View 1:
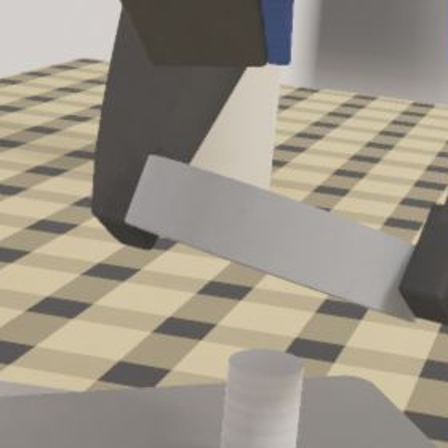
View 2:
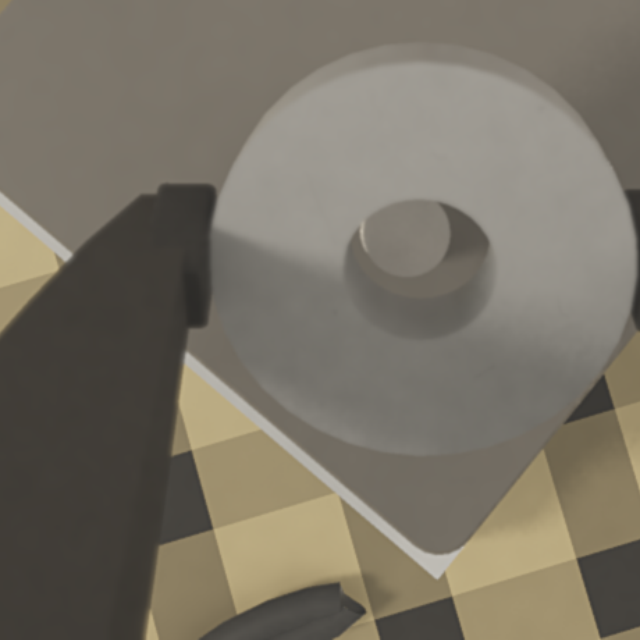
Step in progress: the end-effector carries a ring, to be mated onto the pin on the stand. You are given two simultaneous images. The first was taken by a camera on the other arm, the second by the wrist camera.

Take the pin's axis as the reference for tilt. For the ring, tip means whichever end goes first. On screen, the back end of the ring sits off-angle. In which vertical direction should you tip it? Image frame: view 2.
Up

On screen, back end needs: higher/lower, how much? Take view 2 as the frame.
Higher, 21°

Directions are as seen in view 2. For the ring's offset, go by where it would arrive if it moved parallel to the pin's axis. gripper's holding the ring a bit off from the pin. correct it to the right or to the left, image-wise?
to the left

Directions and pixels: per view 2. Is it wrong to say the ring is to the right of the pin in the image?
No

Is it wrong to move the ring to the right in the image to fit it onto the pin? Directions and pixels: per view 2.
Yes

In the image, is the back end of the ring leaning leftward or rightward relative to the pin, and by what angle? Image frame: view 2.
Leftward, 4°

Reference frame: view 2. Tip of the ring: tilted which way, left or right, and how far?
4° to the right
